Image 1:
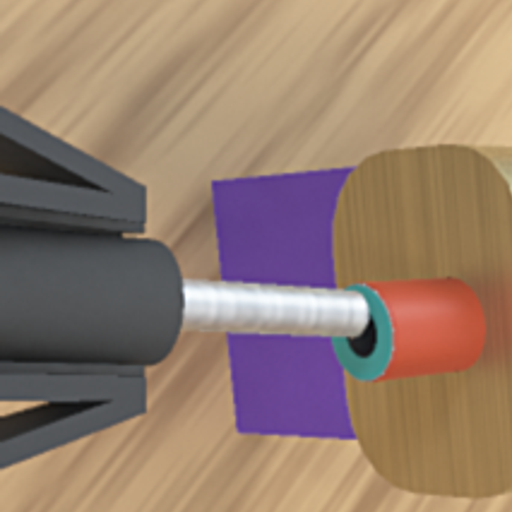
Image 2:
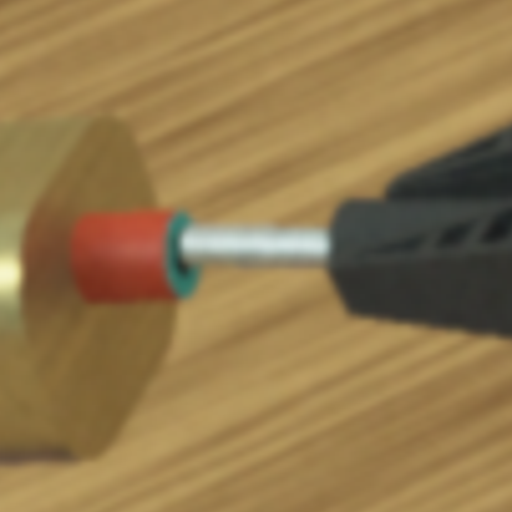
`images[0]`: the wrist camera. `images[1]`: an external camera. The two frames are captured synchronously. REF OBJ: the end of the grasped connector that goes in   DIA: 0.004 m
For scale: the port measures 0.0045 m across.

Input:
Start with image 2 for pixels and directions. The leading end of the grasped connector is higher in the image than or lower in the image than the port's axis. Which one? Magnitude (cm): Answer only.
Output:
0.09 cm higher
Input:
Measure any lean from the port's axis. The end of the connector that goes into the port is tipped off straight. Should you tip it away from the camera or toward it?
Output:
toward
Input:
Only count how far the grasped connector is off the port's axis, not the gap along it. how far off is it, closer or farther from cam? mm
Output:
closer, 2.5 mm
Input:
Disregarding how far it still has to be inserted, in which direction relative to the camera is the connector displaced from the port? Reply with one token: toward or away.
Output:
toward
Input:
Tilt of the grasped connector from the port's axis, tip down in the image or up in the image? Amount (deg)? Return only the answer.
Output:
4° up
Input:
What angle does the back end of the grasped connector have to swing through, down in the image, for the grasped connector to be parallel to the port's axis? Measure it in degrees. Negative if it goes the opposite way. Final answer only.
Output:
-4
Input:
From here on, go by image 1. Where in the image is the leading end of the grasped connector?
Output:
[358, 314]
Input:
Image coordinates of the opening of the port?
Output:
[361, 332]
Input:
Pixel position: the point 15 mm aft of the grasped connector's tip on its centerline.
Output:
[187, 304]
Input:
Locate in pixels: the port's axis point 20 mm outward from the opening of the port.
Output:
[132, 353]
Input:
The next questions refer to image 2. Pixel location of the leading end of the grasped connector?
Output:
[186, 245]
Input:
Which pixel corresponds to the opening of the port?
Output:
[183, 254]
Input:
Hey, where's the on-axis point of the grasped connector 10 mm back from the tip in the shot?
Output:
[277, 247]
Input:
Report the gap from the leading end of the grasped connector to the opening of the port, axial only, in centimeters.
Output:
0.15
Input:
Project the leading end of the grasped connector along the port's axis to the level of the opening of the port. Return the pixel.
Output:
[171, 246]
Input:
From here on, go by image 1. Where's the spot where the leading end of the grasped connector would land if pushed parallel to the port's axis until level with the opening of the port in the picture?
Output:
[374, 313]
